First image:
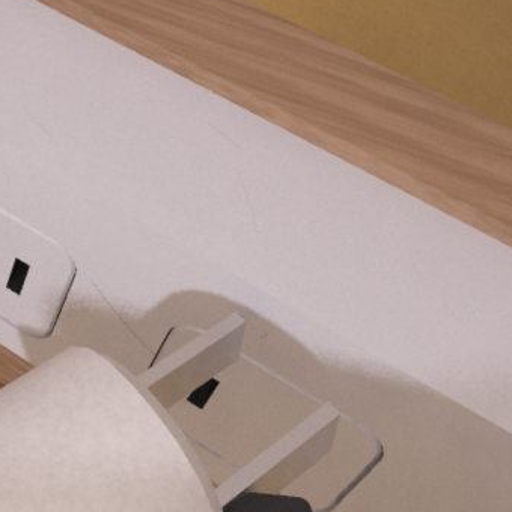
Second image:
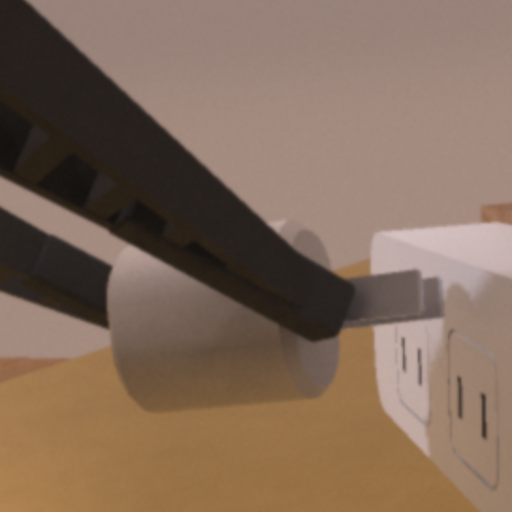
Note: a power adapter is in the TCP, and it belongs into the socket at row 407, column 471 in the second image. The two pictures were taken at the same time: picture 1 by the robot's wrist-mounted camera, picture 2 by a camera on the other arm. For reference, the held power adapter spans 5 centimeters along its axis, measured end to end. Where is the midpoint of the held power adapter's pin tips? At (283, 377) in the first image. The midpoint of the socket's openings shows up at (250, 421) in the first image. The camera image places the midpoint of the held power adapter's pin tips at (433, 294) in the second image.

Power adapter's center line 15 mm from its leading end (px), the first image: (176, 455)
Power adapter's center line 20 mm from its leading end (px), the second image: (308, 309)
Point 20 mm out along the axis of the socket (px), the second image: (343, 420)
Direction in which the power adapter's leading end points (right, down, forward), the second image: [0.93, -0.06, -0.36]
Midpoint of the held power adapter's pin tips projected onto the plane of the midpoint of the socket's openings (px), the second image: (466, 291)
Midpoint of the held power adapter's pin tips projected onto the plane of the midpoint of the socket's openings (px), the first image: (296, 339)

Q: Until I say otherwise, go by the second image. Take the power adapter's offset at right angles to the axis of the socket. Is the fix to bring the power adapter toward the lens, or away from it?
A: Away from the lens, 2.3 mm.

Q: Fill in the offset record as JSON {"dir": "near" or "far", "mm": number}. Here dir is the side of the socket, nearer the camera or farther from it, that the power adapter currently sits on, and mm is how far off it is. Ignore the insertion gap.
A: {"dir": "near", "mm": 2.3}

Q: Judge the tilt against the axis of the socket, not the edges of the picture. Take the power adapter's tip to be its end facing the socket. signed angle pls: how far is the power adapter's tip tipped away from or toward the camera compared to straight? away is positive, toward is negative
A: -28°

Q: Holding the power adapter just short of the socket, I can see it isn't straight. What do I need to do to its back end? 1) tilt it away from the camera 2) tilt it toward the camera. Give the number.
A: 2

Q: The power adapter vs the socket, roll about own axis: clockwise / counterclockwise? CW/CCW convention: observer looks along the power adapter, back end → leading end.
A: Counterclockwise

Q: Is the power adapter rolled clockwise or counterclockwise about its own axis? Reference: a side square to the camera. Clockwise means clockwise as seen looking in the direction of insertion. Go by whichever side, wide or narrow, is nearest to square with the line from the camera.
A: Counterclockwise

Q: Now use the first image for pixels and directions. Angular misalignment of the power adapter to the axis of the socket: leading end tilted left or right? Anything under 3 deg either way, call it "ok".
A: Right

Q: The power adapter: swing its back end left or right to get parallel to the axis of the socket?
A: Right
